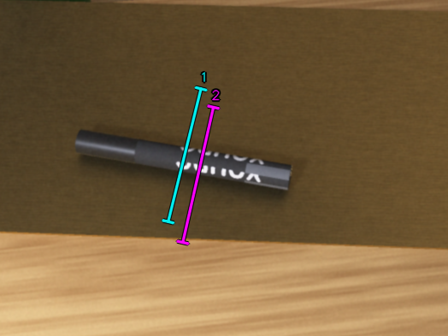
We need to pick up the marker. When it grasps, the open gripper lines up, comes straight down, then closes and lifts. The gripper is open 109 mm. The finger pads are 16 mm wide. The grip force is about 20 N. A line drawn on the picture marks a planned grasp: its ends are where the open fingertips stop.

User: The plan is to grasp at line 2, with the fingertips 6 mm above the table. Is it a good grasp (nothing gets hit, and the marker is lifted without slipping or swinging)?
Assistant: Yes
